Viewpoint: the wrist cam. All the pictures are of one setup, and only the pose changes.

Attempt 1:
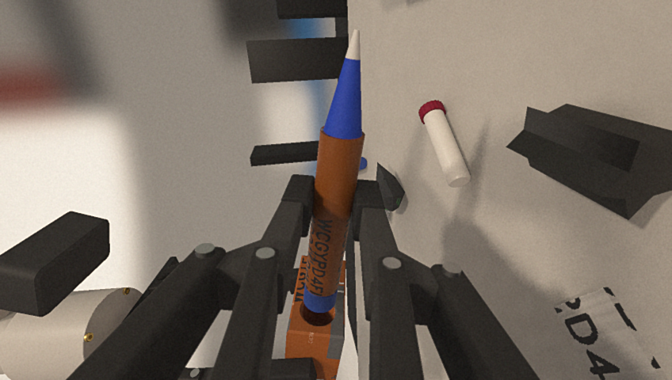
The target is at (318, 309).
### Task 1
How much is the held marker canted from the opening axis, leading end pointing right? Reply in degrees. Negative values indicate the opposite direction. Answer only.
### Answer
0
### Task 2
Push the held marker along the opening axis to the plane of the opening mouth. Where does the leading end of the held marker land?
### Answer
(318, 310)

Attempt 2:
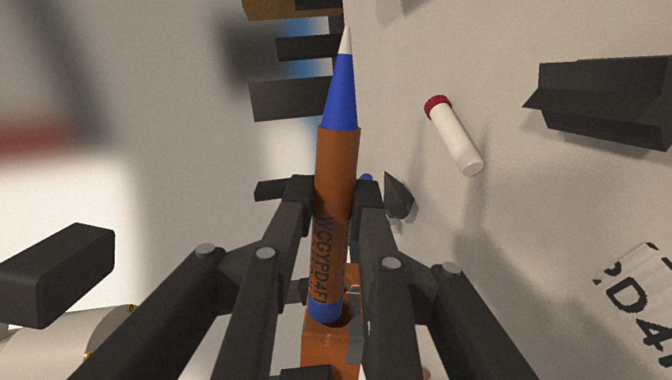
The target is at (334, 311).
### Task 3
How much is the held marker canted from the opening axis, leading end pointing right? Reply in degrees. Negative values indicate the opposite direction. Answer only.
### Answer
0
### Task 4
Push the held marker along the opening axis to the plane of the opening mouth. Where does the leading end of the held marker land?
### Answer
(324, 311)

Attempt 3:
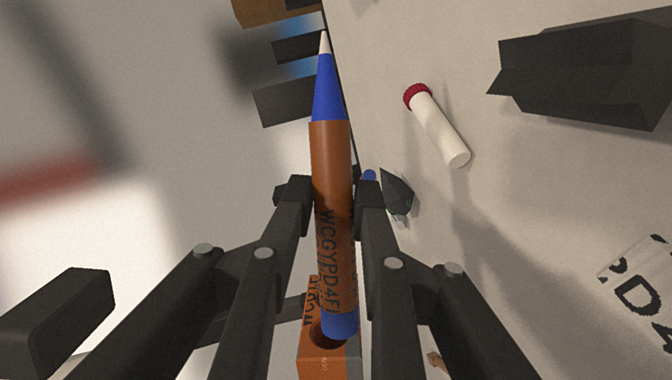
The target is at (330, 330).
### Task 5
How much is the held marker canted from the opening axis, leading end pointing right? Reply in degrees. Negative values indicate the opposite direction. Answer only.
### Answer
-2
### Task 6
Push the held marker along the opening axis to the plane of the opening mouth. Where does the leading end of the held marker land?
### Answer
(341, 339)

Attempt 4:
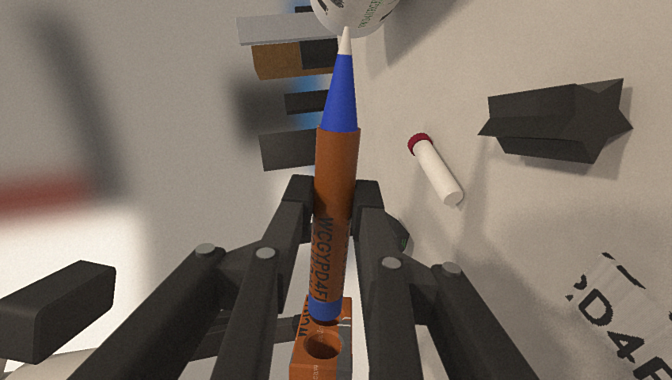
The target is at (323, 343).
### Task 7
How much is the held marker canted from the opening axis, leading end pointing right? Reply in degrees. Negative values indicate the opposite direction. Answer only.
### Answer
-2
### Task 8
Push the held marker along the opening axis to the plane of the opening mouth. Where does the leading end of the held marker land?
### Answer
(323, 335)

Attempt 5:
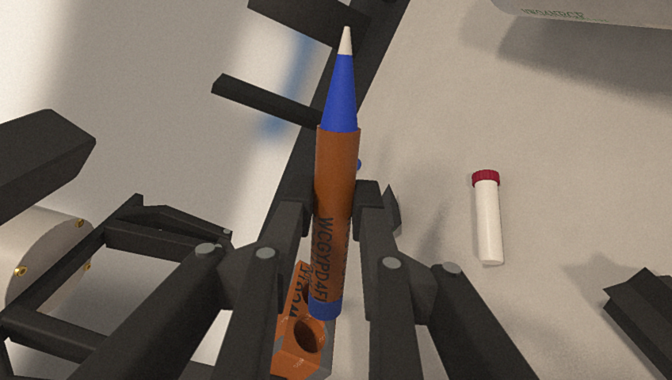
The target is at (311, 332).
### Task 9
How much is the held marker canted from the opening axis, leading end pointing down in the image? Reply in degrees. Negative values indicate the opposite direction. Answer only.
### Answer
30
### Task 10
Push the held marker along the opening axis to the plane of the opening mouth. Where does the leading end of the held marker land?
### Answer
(313, 319)

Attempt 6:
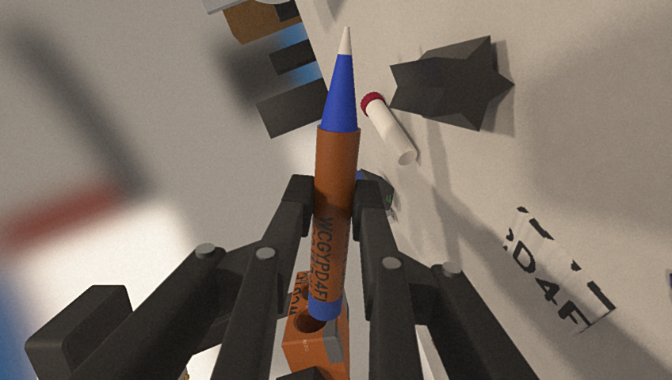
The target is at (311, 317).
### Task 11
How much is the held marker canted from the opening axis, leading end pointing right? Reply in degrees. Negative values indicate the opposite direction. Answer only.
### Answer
-15
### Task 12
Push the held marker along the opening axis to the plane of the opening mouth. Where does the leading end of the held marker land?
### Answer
(329, 326)
